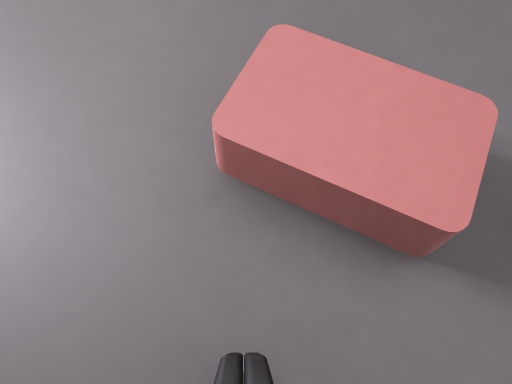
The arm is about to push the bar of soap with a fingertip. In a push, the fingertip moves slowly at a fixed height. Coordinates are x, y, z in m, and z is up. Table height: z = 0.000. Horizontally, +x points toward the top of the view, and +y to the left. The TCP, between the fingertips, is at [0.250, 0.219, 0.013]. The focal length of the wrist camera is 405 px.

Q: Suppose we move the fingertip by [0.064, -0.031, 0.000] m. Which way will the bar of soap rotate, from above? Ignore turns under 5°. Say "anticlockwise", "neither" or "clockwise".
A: neither

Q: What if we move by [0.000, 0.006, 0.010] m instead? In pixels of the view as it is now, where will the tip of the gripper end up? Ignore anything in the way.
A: [221, 359]

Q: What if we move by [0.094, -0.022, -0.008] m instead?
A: [302, 111]
